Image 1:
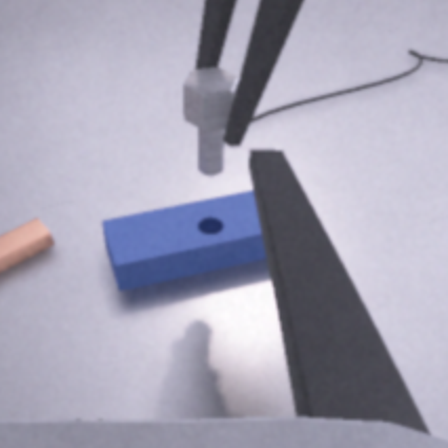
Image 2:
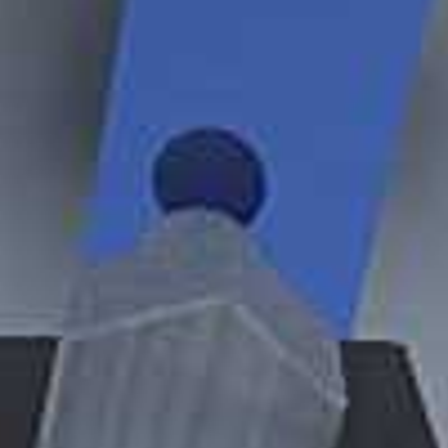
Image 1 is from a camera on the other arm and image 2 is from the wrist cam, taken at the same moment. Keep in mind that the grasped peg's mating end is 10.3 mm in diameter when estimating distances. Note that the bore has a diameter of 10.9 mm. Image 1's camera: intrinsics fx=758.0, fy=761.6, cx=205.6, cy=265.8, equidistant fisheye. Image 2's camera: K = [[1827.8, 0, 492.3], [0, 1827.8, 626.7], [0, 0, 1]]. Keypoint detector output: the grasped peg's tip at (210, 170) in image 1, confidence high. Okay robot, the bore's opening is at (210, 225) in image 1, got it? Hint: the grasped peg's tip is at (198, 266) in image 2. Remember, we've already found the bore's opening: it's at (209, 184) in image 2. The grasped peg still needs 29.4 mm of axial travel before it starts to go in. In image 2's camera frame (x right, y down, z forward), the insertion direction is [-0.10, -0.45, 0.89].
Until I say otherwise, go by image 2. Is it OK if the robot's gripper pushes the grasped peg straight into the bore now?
Yes. It's lined up and straight, so push it straight in.
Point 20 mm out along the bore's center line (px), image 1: (211, 188)
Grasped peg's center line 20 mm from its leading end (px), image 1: (211, 127)
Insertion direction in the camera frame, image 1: [0.00, 0.69, 0.72]
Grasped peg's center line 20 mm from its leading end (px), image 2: (194, 344)
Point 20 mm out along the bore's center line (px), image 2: (201, 237)
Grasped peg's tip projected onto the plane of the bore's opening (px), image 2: (211, 184)
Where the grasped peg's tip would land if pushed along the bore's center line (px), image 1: (210, 225)
